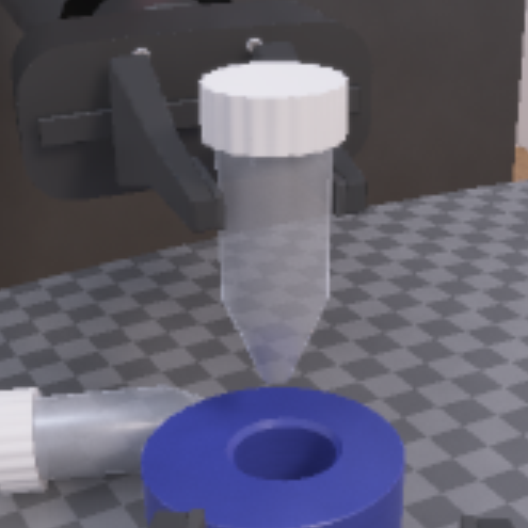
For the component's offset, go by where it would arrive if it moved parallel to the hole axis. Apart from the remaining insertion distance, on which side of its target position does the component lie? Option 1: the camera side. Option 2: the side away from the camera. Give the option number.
2
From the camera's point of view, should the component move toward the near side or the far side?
Toward the near side.
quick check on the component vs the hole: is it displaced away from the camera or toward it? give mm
away from the camera, 5.8 mm
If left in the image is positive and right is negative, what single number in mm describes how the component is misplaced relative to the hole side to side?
+1.6 mm
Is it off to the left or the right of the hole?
left
